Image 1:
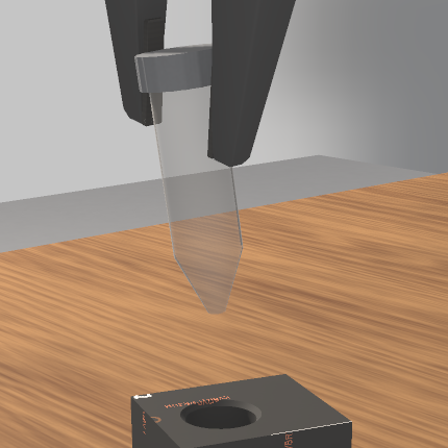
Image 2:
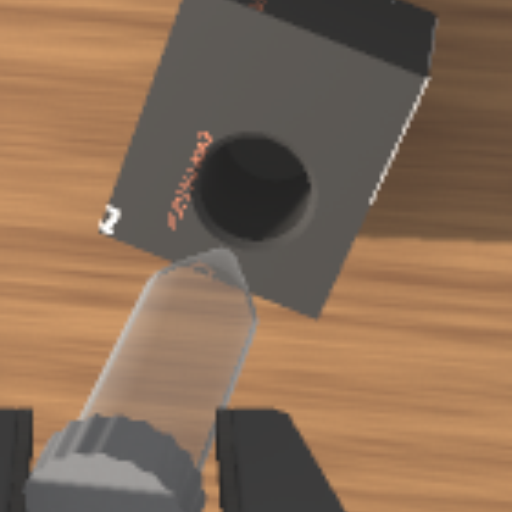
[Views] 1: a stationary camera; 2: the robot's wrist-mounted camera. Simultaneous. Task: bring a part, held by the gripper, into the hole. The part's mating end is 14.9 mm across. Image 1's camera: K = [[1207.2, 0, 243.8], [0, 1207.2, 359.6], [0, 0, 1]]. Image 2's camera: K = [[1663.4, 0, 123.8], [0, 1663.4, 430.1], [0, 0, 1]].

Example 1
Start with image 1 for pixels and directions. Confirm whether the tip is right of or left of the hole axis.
Left

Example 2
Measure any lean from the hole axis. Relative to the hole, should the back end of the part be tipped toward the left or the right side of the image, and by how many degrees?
Toward the right side, 7 degrees

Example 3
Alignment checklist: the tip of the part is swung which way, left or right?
right

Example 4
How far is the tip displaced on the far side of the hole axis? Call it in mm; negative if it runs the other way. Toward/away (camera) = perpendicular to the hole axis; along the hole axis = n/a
+0.8
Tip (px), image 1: (216, 311)
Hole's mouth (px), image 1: (220, 413)
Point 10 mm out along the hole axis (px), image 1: (220, 371)
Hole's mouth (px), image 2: (253, 192)
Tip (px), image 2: (222, 260)
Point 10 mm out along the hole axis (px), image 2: (243, 220)
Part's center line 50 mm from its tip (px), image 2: (118, 492)
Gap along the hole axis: 23.4 mm
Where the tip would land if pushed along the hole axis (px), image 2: (246, 191)
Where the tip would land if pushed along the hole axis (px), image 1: (218, 412)

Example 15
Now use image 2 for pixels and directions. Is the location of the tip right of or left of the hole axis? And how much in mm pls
Left, 1.0 mm

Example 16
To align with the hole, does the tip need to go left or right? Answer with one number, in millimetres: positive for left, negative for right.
-1.0
